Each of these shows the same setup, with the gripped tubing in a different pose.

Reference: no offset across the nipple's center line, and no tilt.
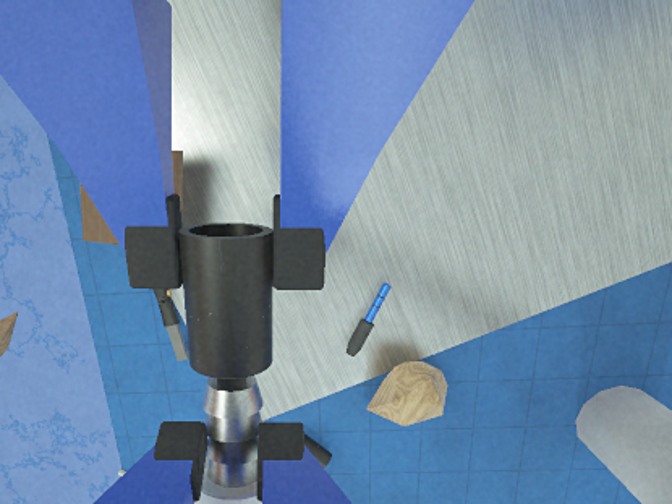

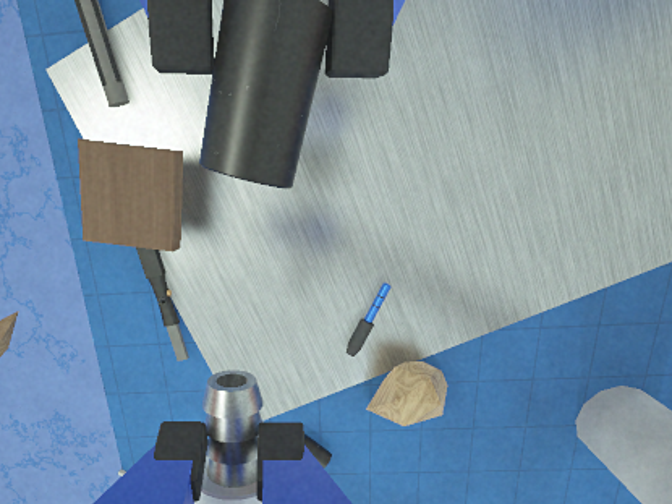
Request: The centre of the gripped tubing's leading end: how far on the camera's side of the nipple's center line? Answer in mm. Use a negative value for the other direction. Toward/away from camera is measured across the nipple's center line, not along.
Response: -2.6

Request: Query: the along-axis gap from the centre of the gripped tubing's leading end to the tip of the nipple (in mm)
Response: 41.7

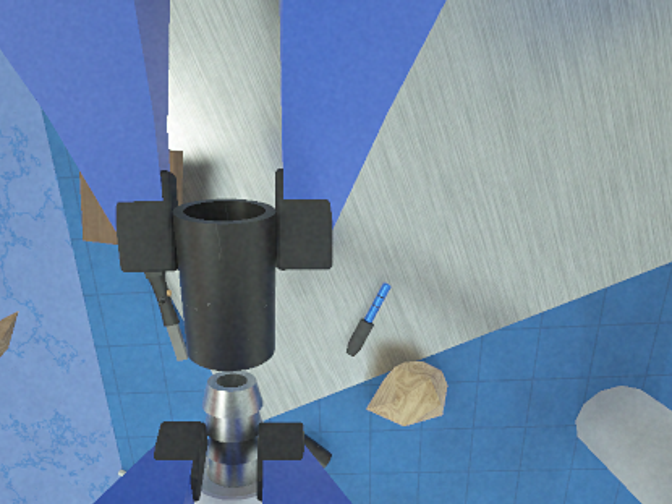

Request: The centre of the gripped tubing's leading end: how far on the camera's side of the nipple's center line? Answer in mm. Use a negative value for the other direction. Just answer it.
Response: 4.7

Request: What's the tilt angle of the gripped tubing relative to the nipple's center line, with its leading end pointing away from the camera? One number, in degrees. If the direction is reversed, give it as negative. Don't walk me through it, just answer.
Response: 6

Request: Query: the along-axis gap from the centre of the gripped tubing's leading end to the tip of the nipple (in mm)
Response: 9.3

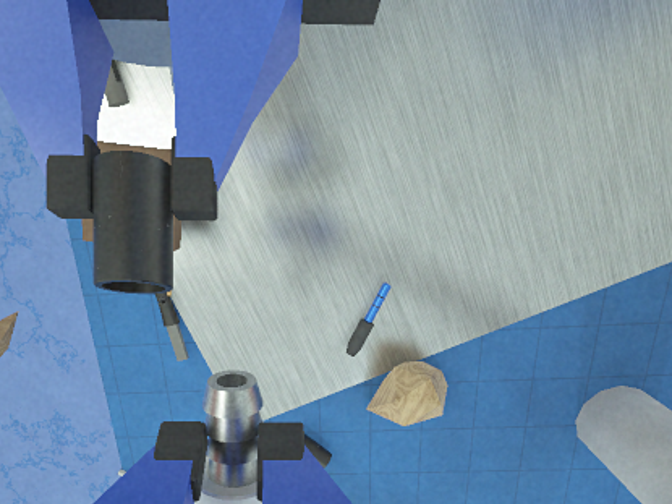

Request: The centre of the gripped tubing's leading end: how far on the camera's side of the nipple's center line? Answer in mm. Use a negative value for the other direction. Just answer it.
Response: -19.6

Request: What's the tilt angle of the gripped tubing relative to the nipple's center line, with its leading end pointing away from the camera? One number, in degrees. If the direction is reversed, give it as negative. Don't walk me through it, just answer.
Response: -25

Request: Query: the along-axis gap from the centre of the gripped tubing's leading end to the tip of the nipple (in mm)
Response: 16.5

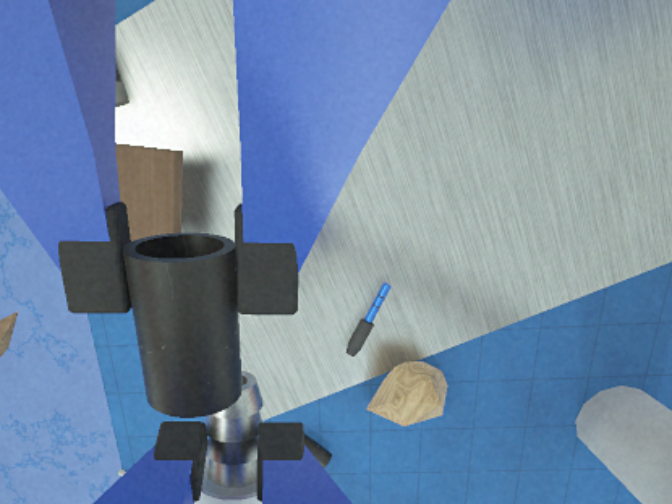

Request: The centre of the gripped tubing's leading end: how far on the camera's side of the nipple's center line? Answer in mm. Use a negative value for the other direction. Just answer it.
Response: 14.2

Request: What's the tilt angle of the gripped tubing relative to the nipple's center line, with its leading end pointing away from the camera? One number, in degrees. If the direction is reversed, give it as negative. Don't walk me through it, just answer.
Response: 3

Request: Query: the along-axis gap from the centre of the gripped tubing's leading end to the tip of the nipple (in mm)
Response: 4.9

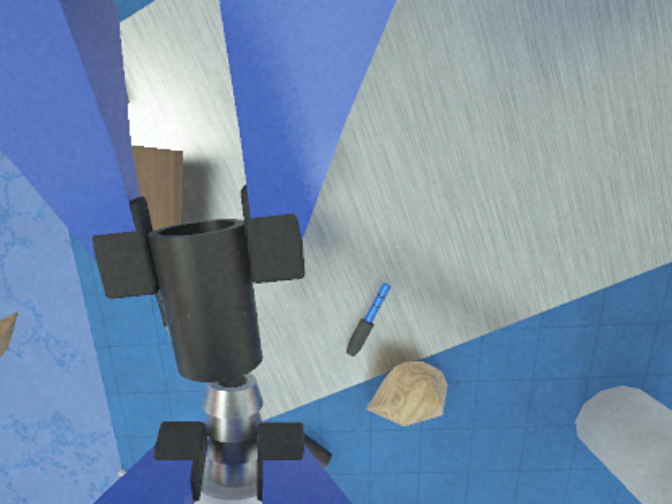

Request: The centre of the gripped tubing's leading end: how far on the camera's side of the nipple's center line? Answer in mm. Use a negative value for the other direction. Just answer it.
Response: 3.3

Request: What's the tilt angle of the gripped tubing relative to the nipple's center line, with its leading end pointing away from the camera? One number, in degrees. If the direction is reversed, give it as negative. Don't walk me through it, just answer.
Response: -1

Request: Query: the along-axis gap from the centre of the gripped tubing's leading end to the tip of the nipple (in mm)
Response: 5.7

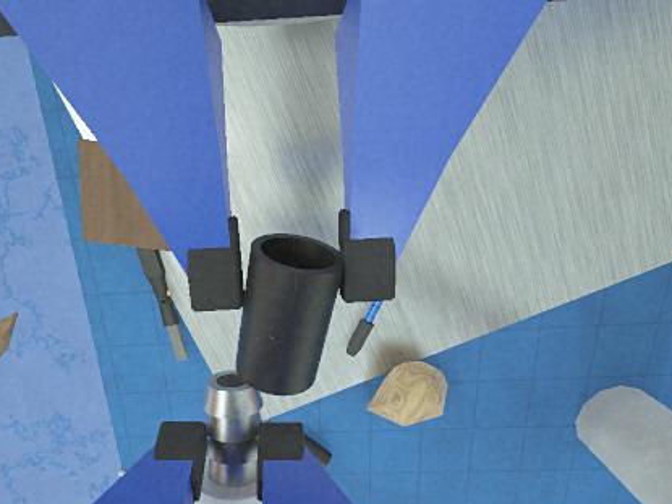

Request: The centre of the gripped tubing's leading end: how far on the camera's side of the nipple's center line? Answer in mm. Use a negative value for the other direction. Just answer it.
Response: 0.0

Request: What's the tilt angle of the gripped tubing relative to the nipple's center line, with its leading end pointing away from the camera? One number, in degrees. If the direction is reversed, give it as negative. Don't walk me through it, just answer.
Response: 11

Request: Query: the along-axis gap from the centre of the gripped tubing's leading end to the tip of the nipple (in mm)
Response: 2.2

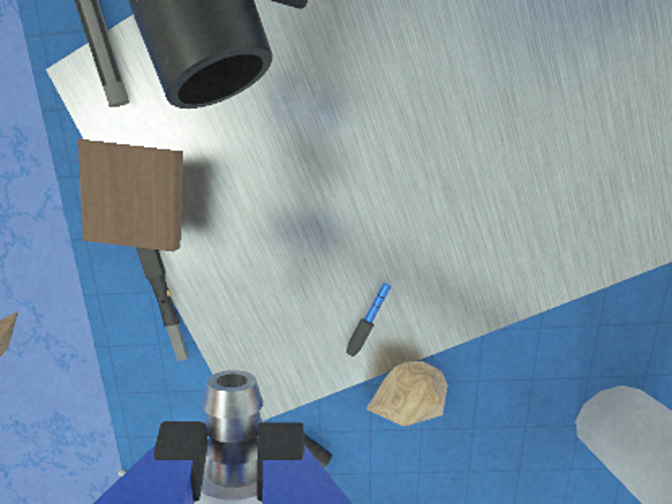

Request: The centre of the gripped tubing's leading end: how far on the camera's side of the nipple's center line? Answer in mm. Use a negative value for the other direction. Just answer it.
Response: 7.4

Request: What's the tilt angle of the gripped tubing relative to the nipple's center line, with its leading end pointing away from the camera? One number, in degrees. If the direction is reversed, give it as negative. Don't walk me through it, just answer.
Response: -16

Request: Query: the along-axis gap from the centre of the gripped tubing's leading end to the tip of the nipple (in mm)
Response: 56.2
